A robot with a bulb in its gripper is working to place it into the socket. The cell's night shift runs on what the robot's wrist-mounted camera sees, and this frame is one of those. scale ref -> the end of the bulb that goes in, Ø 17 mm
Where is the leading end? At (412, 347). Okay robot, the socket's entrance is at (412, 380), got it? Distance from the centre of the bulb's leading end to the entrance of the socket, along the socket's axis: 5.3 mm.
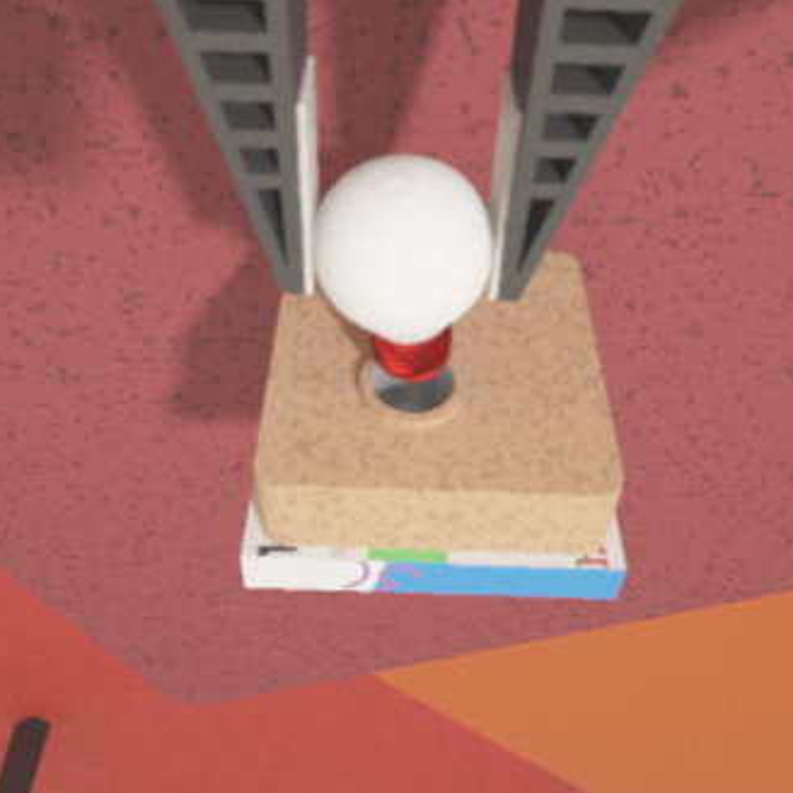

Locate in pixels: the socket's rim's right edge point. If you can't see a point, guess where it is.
(455, 383)

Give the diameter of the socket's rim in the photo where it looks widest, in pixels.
85

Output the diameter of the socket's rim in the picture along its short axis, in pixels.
63

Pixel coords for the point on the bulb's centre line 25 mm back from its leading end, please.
(406, 281)

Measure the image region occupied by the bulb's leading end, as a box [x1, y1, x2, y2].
[375, 316, 449, 380]

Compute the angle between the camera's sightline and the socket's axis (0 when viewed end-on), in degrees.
43

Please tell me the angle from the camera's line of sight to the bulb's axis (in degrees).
29

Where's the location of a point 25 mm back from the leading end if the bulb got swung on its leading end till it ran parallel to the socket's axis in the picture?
(417, 254)

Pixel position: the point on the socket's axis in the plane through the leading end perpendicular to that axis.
(413, 362)

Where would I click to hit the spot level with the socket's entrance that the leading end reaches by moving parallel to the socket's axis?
(411, 365)

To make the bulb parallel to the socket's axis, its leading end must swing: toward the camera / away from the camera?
Toward

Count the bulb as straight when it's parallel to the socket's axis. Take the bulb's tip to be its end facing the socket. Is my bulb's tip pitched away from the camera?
Yes.

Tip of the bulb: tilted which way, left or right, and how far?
4° to the right

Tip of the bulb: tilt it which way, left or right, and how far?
4° to the left

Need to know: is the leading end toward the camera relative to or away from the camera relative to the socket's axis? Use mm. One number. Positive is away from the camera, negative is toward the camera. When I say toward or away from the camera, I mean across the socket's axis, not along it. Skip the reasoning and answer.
4.4

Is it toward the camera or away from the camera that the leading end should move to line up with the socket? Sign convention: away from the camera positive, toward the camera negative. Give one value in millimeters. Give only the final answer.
-4.4
